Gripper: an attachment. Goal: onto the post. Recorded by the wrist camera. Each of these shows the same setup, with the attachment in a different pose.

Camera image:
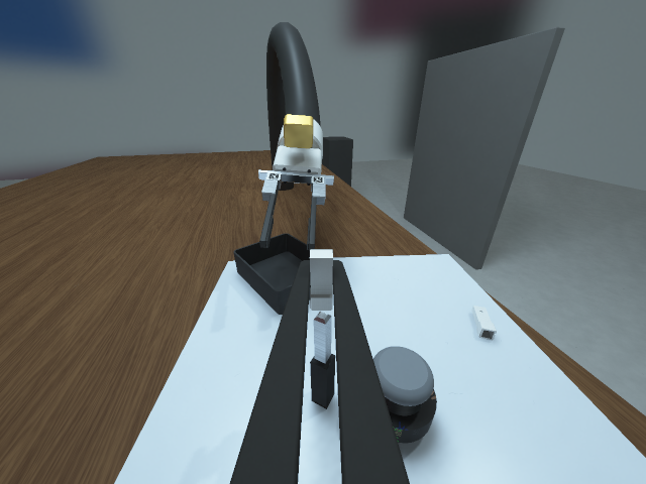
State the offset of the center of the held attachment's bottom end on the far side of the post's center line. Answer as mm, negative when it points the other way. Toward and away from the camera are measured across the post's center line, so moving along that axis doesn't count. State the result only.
-1.5
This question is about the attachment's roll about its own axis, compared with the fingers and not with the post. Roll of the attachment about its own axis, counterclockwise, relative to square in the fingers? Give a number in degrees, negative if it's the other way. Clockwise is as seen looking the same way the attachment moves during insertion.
0
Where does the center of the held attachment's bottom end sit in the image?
(321, 302)
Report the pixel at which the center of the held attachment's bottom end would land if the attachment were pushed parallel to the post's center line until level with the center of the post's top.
(321, 317)

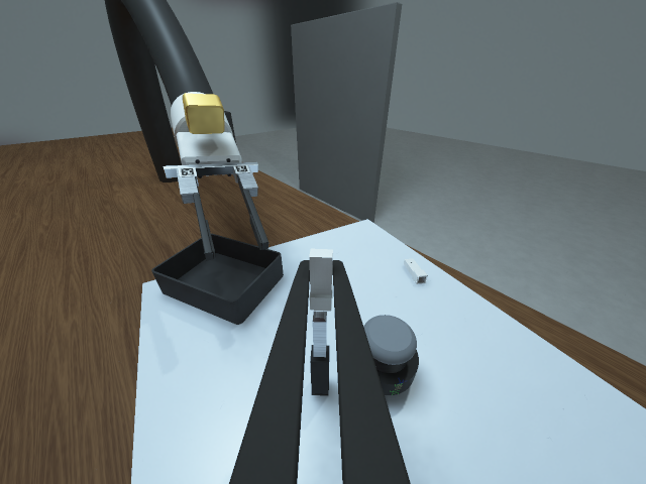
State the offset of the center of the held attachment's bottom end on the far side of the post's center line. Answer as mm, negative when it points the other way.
+0.8
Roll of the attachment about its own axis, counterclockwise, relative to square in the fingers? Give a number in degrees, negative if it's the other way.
-4
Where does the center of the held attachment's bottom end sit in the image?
(321, 302)
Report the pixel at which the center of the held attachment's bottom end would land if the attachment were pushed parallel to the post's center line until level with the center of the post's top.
(321, 313)

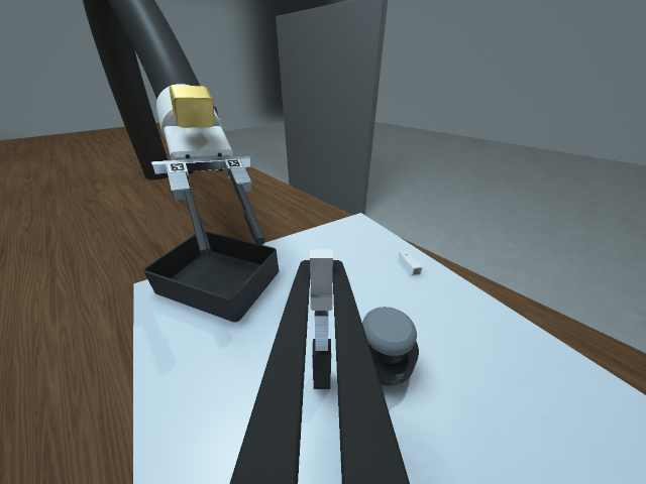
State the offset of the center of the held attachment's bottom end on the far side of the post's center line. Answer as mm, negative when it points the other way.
0.0
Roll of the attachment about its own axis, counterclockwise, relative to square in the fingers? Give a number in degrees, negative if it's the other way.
0
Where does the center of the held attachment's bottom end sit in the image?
(321, 302)
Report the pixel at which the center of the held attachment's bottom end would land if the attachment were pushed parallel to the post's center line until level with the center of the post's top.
(321, 308)

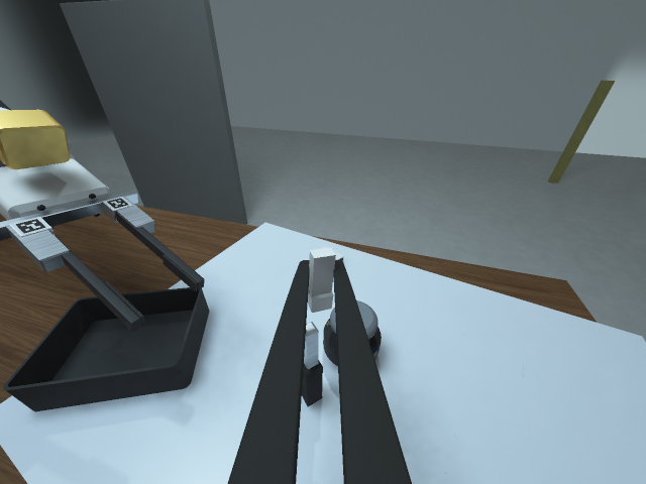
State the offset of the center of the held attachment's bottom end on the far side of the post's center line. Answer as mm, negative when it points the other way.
+4.4
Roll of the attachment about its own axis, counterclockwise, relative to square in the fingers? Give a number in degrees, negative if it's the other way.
+19
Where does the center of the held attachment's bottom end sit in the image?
(318, 303)
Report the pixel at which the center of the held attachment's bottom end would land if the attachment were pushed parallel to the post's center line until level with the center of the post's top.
(318, 321)

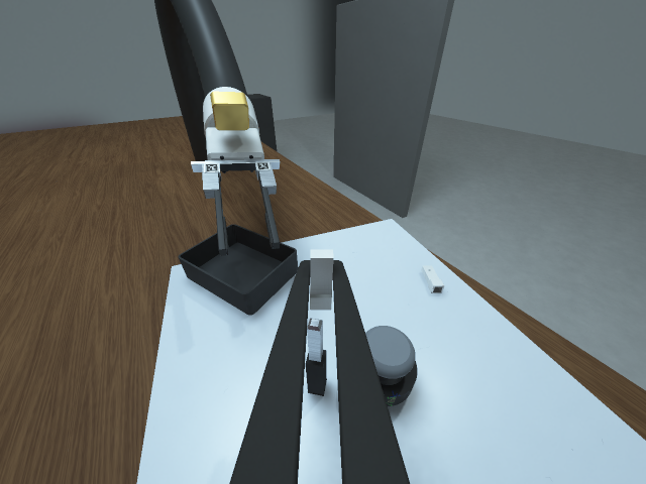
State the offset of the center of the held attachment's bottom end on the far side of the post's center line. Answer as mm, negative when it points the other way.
+2.5
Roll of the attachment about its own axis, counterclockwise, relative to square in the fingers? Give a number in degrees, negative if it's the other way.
+1
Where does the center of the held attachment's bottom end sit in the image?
(320, 302)
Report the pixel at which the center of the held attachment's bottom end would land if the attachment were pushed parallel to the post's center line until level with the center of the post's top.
(320, 319)

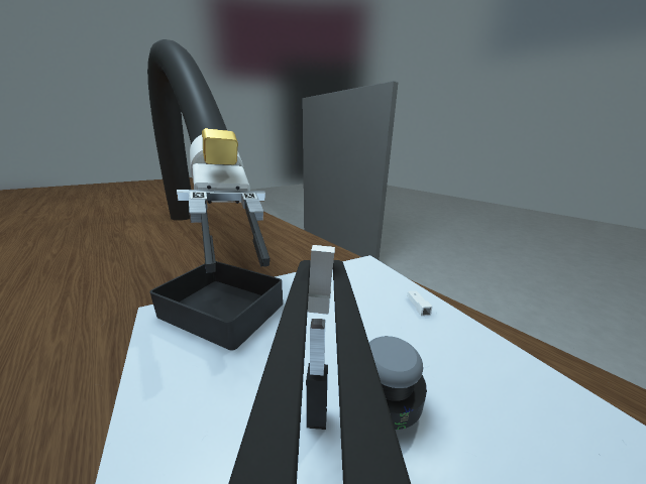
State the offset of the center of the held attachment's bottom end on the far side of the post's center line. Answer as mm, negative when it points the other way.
+1.4
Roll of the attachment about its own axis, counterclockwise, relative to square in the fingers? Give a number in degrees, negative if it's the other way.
-4
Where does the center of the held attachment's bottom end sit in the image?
(318, 306)
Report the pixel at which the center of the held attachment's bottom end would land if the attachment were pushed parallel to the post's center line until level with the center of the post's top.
(318, 320)
